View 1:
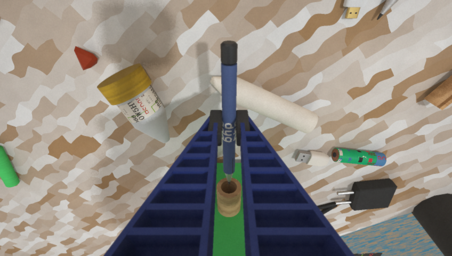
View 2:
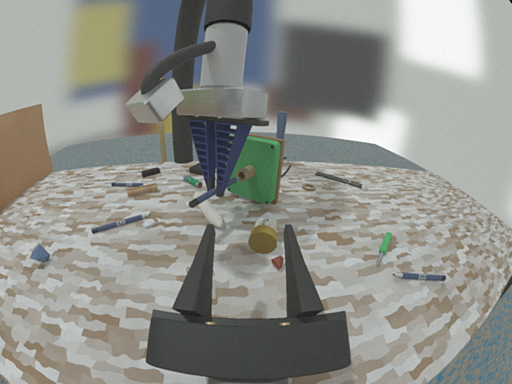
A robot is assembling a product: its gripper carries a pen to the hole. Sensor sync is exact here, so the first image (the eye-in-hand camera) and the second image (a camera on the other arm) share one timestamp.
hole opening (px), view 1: [228, 186]
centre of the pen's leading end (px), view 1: [229, 183]
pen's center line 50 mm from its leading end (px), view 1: [229, 131]
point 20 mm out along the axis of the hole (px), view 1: [228, 168]
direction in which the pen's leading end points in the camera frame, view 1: [0.00, 0.82, 0.57]
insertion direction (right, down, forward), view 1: [0.00, 0.82, 0.58]
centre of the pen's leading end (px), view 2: [240, 176]
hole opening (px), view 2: [241, 175]
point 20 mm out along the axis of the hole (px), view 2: [233, 180]
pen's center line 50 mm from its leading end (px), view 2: [219, 188]
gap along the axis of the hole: 2.5 mm
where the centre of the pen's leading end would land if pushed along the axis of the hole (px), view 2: [241, 176]
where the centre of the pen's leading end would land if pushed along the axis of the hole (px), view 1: [229, 186]
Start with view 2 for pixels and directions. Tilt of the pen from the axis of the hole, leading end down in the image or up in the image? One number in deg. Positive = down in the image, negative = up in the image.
0
